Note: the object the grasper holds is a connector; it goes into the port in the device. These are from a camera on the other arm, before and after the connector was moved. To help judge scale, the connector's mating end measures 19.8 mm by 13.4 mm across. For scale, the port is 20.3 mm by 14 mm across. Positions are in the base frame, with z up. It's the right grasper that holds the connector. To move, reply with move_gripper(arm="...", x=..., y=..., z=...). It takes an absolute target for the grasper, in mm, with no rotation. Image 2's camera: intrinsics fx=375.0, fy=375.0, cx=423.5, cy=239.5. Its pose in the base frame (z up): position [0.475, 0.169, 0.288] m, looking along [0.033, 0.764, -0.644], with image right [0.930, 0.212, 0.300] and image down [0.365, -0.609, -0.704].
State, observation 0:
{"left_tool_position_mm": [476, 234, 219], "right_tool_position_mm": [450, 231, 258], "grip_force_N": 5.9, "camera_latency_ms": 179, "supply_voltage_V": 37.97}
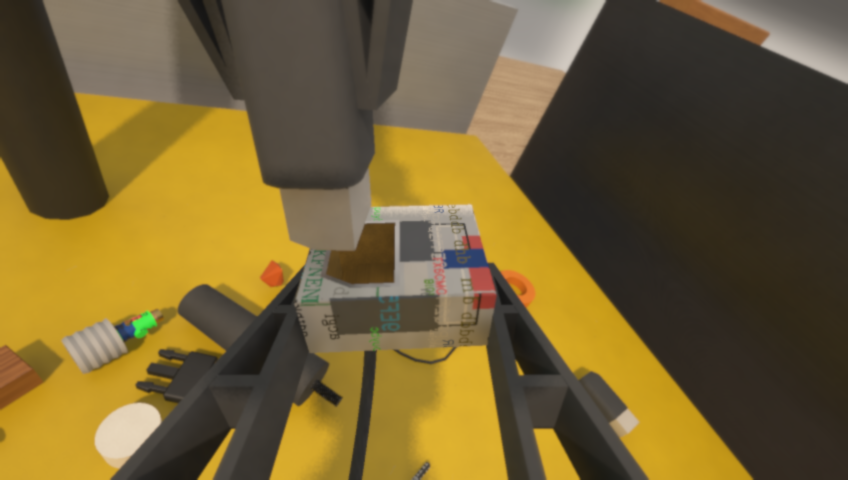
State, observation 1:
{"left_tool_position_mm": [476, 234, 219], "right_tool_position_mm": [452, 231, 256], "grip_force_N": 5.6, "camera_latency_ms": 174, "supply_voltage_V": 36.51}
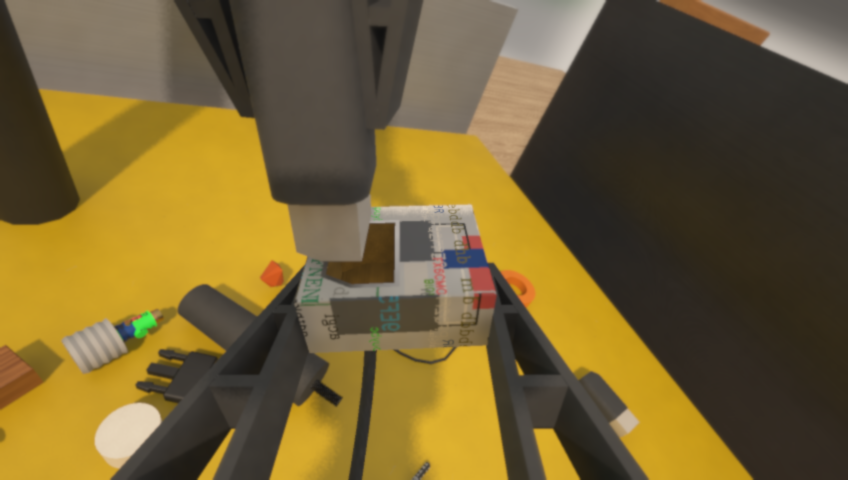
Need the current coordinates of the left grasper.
[476, 234, 219]
